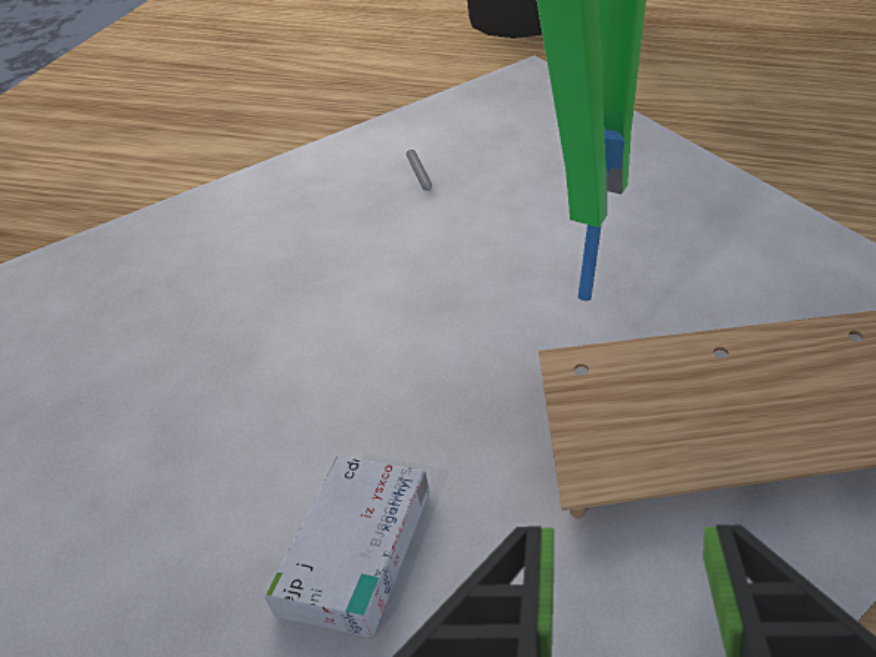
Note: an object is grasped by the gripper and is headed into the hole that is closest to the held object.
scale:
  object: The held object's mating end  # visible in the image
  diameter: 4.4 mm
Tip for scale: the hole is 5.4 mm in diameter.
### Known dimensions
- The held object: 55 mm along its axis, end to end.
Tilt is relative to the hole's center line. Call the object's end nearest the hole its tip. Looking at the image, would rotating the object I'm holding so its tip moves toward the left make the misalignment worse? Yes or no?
Yes
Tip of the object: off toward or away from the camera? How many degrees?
Toward, 14°
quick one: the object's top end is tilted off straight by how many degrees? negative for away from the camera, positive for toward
-14°
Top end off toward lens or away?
away
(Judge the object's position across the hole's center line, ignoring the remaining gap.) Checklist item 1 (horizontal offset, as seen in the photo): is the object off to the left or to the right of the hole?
Right
